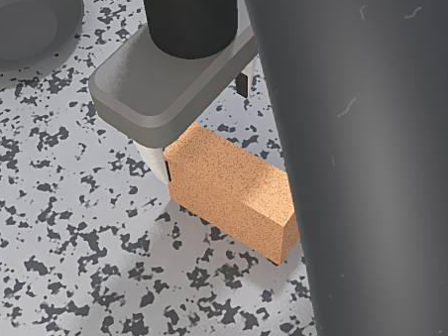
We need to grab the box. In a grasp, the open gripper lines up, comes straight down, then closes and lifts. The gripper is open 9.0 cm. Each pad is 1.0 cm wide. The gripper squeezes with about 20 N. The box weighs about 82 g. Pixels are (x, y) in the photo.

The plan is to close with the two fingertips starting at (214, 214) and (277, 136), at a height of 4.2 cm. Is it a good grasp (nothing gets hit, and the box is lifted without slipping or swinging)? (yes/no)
yes
